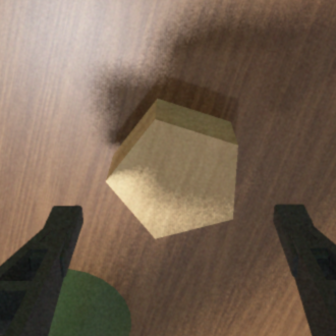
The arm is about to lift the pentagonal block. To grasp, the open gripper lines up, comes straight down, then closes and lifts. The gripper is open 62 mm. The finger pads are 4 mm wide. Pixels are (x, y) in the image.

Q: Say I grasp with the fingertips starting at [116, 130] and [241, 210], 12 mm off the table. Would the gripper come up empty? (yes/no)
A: no
